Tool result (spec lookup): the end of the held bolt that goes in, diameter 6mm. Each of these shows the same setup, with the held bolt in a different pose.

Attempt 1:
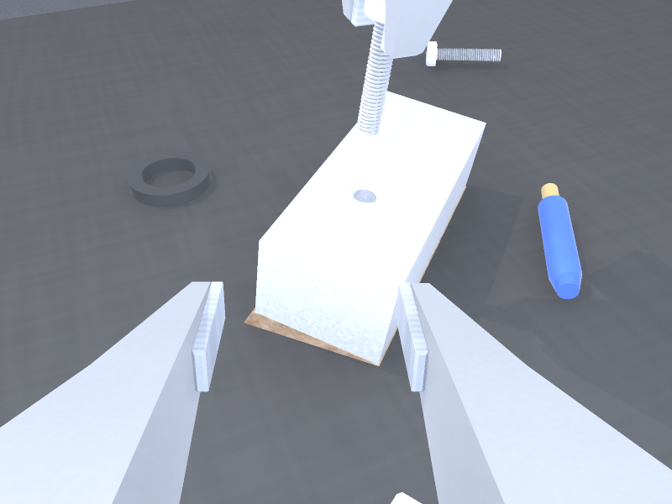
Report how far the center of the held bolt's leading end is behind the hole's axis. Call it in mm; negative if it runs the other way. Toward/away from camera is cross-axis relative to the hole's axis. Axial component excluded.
-1.0
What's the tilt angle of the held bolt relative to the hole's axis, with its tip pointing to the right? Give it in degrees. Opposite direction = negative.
0
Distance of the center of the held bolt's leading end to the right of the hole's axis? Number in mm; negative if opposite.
-2.6

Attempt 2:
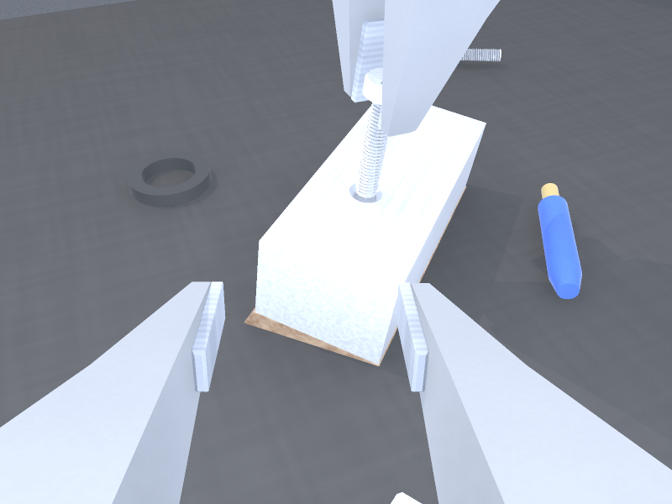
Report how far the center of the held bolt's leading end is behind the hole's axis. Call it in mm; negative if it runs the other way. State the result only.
0.0
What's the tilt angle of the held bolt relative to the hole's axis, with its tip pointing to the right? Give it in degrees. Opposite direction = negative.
0
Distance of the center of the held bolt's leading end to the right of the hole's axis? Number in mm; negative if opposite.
0.0

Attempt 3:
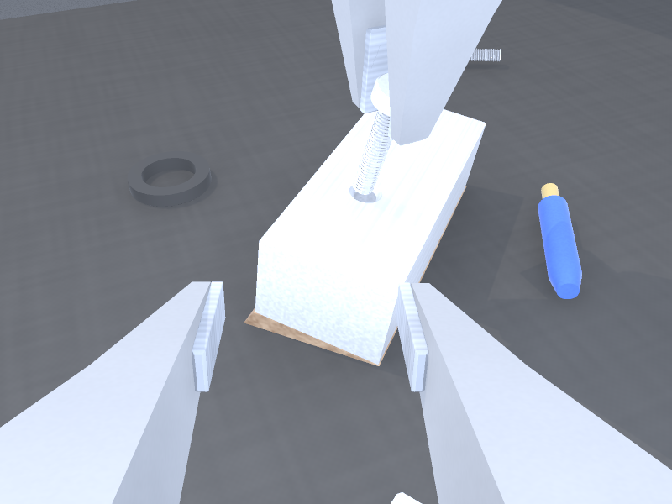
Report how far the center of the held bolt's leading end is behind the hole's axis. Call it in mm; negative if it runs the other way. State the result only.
-1.0
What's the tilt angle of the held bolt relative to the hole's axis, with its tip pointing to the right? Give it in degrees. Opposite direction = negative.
-7
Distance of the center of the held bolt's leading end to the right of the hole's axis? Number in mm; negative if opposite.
-1.1

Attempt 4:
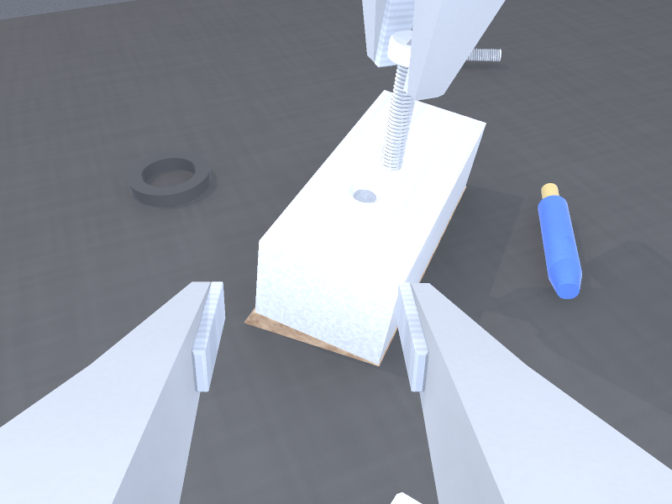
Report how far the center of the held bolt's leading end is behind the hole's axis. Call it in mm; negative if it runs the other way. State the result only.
0.0
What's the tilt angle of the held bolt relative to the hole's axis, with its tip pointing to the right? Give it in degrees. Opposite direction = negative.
2
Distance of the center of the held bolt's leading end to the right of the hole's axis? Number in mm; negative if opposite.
5.2

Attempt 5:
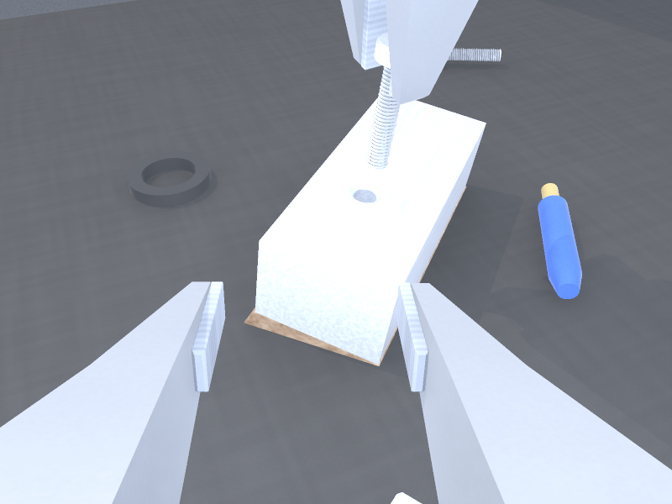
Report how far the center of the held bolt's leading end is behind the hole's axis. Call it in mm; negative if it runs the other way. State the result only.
0.9
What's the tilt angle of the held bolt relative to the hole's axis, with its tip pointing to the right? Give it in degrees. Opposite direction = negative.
0
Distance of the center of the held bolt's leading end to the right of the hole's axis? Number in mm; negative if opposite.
1.3

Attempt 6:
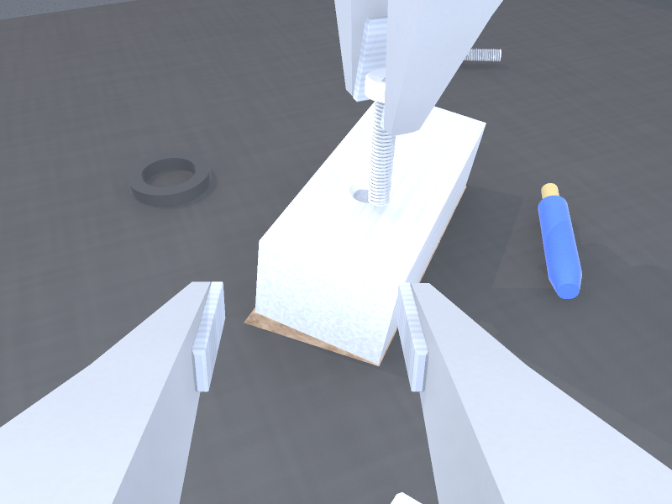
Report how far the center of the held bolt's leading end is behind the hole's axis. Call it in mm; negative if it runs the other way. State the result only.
-5.3
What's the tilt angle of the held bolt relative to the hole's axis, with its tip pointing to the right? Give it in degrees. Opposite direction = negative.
6
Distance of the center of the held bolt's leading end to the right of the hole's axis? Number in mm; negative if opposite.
3.9

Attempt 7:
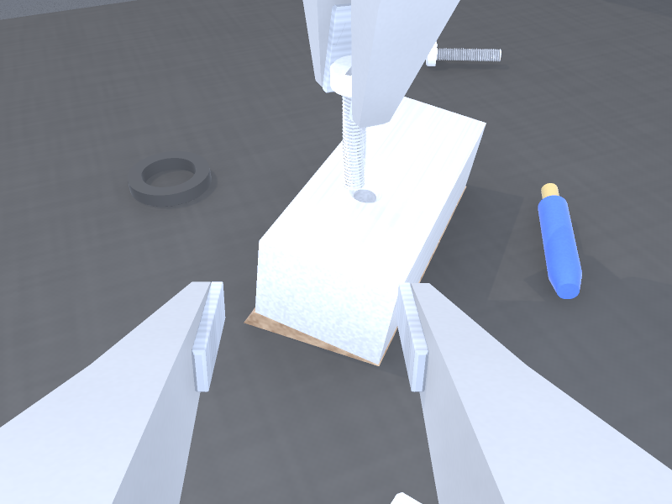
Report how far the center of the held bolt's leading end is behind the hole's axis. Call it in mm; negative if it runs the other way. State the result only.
-4.6
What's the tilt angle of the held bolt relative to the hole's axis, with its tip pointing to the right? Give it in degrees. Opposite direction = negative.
7
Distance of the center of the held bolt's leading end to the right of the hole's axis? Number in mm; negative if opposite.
-3.6

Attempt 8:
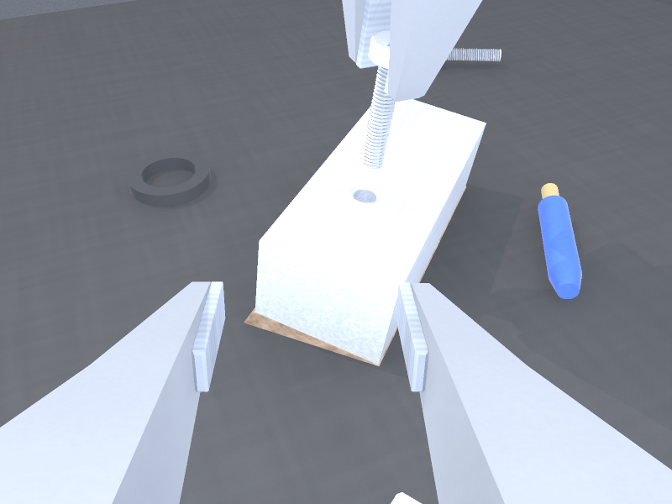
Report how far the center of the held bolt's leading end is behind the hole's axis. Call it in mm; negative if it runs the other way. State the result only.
0.0
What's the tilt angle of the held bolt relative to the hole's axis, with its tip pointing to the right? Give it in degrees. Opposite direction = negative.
0
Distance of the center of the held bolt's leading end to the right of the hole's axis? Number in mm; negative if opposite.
0.0
